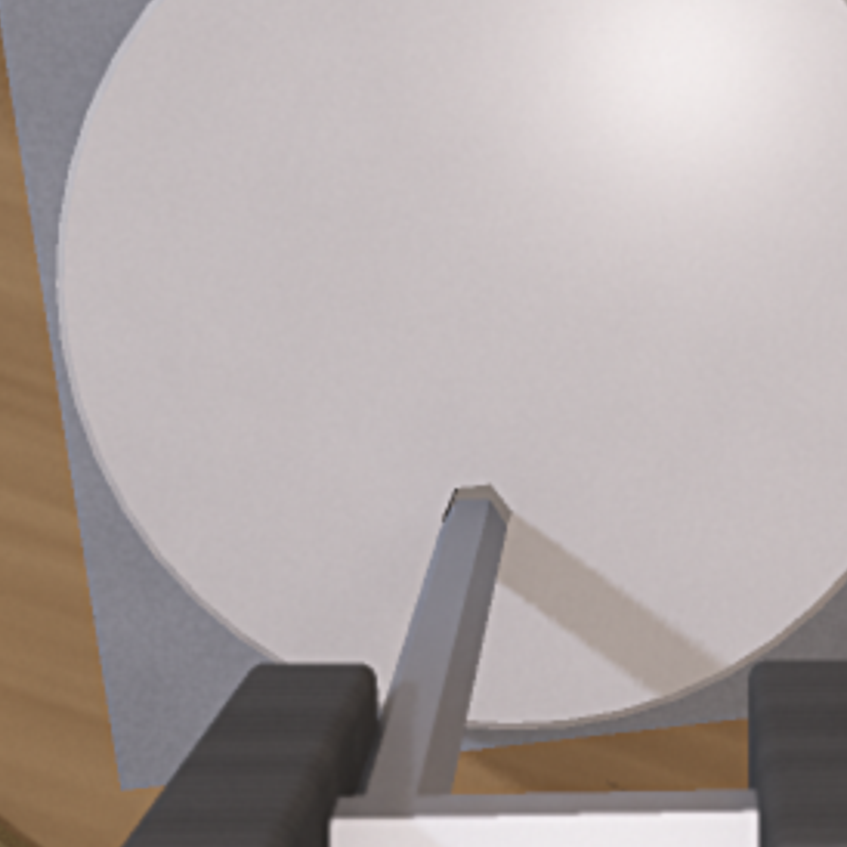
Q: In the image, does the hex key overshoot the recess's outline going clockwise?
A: Yes.
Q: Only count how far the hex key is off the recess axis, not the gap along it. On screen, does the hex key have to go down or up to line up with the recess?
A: Up
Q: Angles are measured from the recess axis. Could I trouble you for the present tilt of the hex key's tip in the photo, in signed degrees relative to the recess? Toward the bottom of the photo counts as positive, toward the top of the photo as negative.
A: -6°
